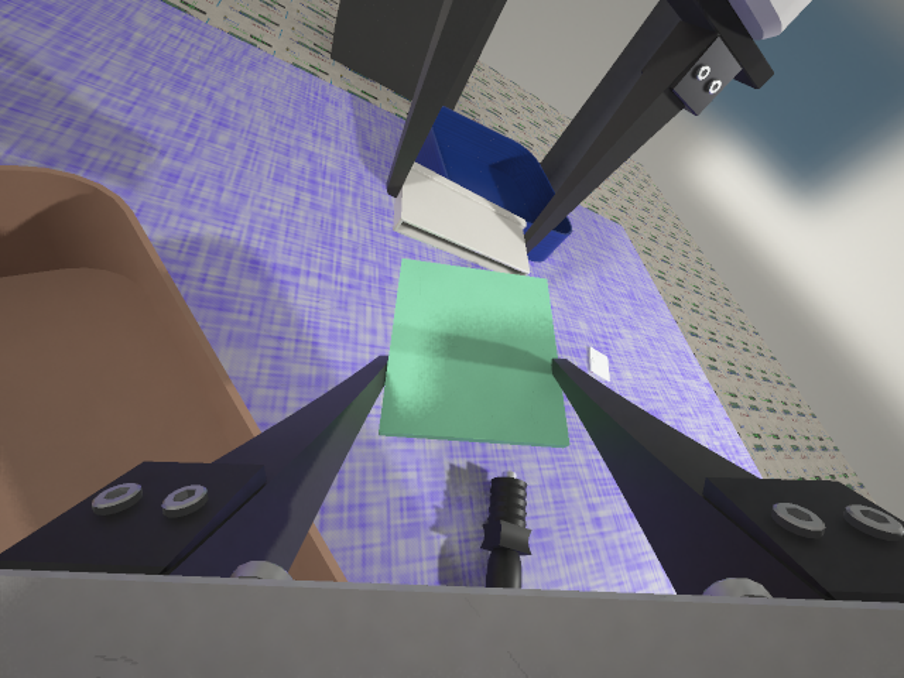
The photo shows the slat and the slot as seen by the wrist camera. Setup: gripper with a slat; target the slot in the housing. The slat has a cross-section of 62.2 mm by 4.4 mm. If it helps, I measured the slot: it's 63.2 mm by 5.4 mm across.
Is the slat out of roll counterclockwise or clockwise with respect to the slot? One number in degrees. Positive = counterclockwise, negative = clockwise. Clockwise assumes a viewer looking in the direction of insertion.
22.3

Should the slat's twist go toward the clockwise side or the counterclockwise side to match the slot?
clockwise

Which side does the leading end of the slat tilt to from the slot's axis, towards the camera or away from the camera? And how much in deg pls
2.7 degrees away

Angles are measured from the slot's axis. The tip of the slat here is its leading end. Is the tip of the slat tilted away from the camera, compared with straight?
Yes

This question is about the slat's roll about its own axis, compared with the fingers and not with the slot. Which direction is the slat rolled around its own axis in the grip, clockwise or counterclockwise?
Clockwise

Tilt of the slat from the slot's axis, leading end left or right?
Right

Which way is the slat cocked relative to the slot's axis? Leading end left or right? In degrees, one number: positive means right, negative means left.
3.3
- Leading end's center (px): (475, 272)
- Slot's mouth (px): (467, 254)
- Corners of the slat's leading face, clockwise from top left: (402, 257), (547, 278), (542, 285), (401, 265)
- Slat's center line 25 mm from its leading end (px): (475, 321)
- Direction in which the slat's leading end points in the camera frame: [0.02, -0.87, 0.50]
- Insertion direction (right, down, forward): [-0.04, -0.89, 0.46]
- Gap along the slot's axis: 8.1 mm
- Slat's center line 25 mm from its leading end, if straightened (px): (479, 322)
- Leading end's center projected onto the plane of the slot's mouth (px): (474, 257)
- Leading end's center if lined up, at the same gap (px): (468, 269)
